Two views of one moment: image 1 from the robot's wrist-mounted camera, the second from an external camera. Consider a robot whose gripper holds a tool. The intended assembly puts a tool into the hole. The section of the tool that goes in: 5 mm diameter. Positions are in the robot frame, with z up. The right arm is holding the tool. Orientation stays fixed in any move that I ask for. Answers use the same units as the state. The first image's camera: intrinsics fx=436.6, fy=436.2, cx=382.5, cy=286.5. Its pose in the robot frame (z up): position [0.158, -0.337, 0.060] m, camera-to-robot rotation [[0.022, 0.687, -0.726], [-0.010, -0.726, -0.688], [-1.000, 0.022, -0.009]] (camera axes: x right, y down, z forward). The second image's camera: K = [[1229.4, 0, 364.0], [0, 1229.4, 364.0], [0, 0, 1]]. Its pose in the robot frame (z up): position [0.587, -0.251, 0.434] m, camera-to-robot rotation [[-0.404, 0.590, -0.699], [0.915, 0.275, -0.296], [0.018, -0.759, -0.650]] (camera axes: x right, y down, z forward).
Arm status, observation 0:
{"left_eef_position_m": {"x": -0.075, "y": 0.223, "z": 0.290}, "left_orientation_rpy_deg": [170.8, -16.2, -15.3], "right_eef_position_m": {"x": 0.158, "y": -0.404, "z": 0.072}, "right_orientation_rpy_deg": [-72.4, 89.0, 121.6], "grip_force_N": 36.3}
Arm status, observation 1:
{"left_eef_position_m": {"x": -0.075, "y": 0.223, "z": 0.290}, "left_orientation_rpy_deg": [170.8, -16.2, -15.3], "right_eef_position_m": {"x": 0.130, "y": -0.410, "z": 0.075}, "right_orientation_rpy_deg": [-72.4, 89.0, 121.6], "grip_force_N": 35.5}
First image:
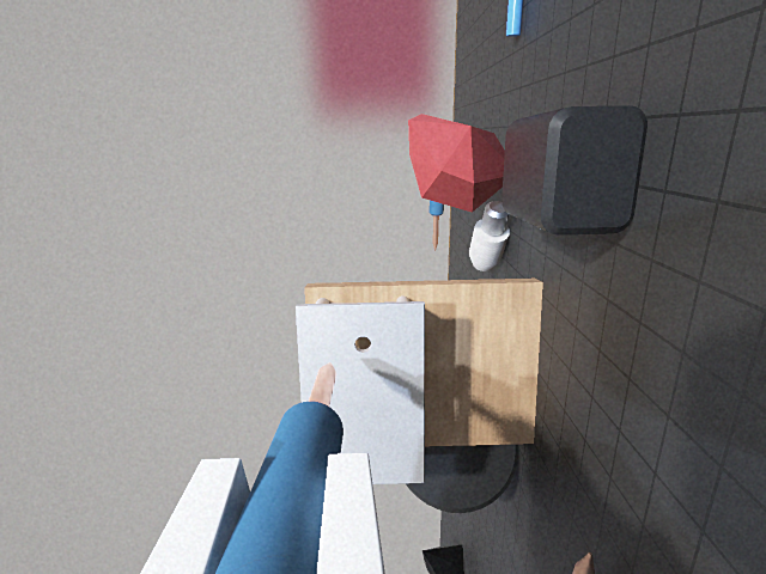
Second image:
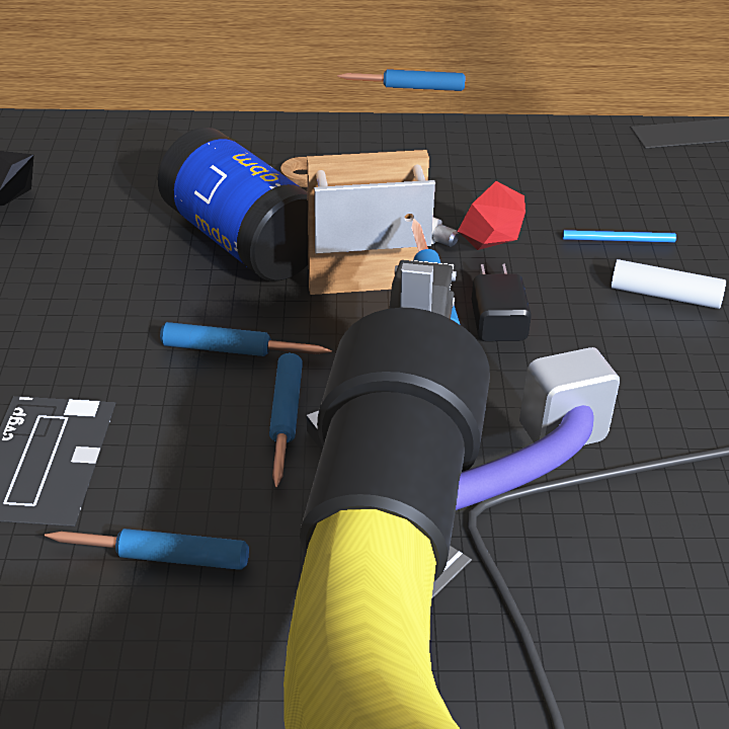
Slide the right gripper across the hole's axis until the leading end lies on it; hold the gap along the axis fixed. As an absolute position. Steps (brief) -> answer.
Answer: Now at {"x": 0.130, "y": -0.410, "z": 0.075}
Move by {"x": 0.000, "y": 0.000, "z": -0.009}
x: 0.130 + 0.000 = 0.130
y: -0.410 + 0.000 = -0.410
z: 0.075 - 0.009 = 0.066
=> {"x": 0.130, "y": -0.410, "z": 0.066}
